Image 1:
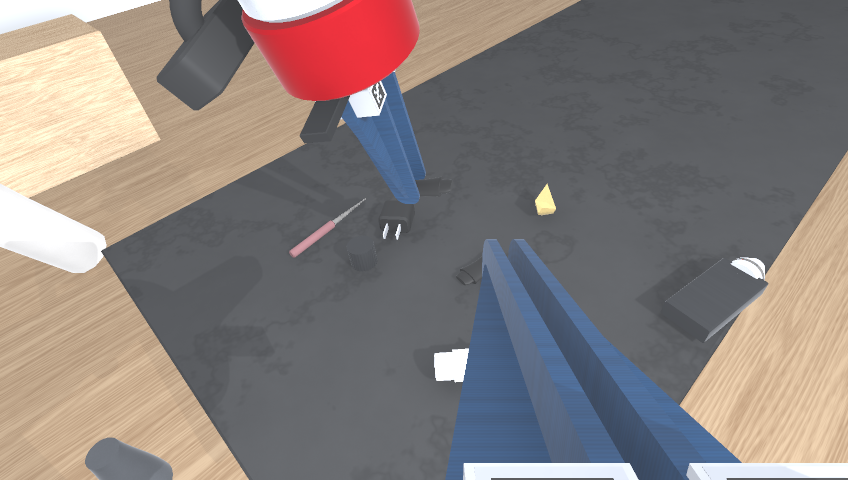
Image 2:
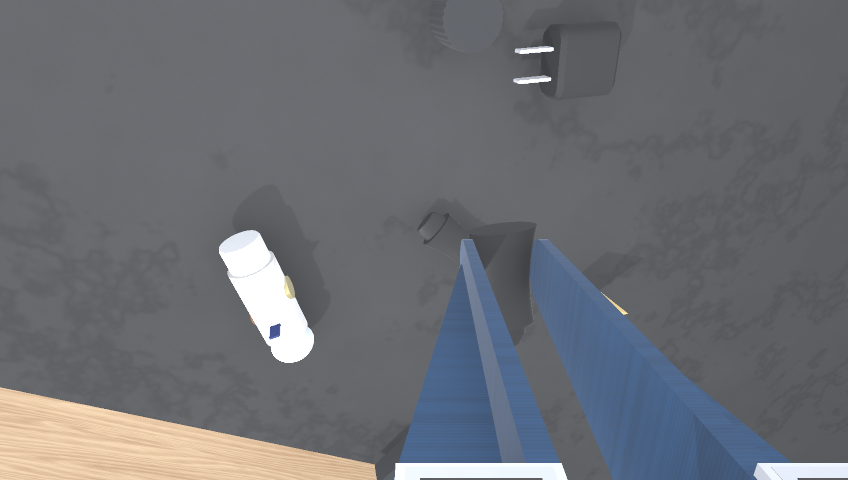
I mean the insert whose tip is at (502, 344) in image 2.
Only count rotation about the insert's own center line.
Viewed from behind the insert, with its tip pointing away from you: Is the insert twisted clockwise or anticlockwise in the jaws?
anticlockwise

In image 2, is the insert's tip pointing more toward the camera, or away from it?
away
